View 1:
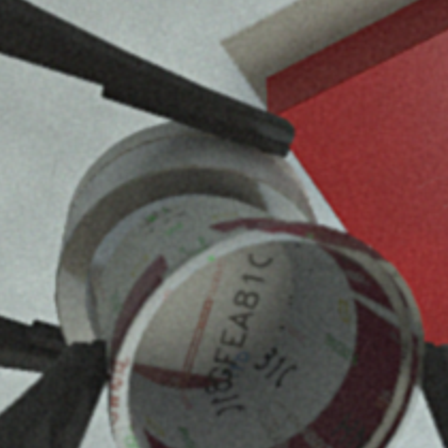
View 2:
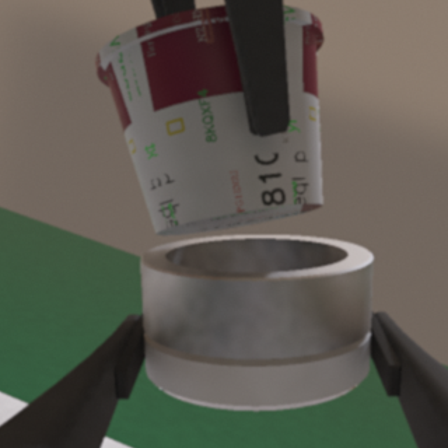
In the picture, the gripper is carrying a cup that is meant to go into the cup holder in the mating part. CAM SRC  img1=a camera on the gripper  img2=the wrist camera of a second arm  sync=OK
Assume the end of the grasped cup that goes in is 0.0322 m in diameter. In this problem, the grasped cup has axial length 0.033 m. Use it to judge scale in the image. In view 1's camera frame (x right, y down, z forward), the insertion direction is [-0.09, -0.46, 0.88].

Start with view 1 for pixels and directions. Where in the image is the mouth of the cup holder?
(196, 298)
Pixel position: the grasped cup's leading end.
(200, 297)
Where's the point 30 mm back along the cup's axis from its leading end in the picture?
(268, 377)
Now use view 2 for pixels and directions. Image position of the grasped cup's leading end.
(239, 220)
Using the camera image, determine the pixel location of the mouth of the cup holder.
(257, 253)
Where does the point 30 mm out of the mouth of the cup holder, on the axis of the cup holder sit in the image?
(255, 92)
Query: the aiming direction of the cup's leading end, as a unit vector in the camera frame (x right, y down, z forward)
[0.17, 0.98, 0.04]
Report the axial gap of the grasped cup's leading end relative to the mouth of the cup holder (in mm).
6.6 mm
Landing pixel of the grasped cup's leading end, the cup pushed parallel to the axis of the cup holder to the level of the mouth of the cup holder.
(240, 254)
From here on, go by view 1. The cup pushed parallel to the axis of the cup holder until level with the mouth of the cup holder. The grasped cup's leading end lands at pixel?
(198, 279)
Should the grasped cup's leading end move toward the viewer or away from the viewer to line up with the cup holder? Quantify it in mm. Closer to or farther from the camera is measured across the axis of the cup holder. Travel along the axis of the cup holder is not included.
away, 3.2 mm
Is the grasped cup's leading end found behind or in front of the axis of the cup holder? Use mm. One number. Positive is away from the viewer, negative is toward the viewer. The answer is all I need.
-3.2
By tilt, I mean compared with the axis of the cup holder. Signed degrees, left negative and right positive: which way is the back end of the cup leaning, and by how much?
+15°
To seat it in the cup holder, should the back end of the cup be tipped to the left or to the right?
left
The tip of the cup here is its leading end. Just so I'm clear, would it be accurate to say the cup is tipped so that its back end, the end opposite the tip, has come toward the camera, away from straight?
Yes
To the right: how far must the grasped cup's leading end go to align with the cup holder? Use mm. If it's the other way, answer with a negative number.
-0.7
